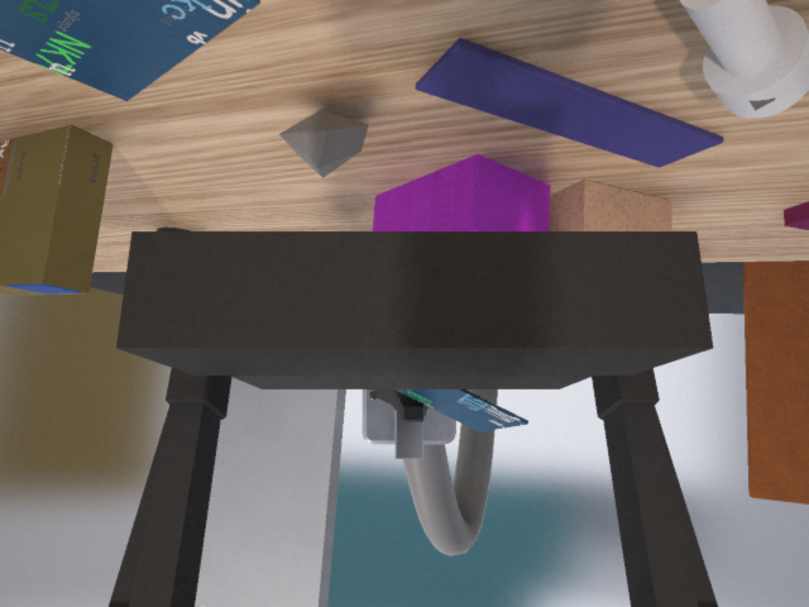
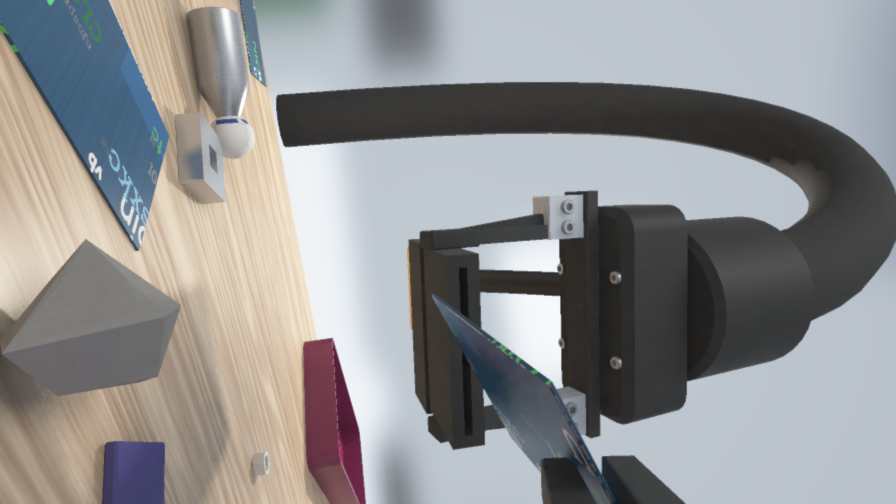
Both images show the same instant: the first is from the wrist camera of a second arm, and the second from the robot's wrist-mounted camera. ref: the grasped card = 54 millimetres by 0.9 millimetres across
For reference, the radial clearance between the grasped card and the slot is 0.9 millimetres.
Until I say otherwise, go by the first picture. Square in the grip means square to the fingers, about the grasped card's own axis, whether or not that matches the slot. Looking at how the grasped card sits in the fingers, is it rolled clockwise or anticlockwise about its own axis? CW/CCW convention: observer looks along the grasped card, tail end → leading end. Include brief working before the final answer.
Across its leading end, its midline runs from [324, 320] to [522, 419]
Square in the fingers, that would run from [310, 369] to [532, 369]
So it's rolled about 27° anticlockwise
So: anticlockwise
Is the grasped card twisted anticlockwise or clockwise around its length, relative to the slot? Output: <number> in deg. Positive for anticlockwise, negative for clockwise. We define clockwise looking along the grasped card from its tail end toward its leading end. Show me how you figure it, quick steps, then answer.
Across its leading end, its midline runs from [324, 320] to [522, 419]
Matched to the slot, that would run from [310, 369] to [532, 369]
So it's rolled about 27° anticlockwise
So: 27
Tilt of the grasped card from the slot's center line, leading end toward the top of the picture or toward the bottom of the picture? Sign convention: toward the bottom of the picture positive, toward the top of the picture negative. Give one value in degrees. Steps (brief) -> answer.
Leading end at [421, 369]
50 mm back along its center line: [416, 389]
If it were straight, that would be at [417, 391]
The difference has a component of 1.6 px toward the top of the picture
At about 3.17 px/mm, that's 1.6 / 3.17 = 0.5 mm
Its tail end leans asin(0.5 / 50) = 1° that way, so its leading end points toward the bottom of the picture
So: 1
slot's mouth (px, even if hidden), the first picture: [410, 364]
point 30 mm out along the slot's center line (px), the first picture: [409, 380]
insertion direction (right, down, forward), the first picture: [0.00, -0.26, -0.97]
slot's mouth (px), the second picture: [466, 352]
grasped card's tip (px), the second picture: [473, 367]
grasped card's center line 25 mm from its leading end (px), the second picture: [499, 393]
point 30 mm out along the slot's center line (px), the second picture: [496, 382]
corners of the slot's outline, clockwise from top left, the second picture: [458, 267], [467, 267], [472, 434], [464, 436]
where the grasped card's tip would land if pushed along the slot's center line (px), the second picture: [466, 360]
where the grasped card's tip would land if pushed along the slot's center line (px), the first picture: [422, 364]
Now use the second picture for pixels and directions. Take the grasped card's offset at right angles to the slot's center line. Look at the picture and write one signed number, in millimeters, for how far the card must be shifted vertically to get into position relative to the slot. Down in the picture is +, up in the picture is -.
-2.5 mm
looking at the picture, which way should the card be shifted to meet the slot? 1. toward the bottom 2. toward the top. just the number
2
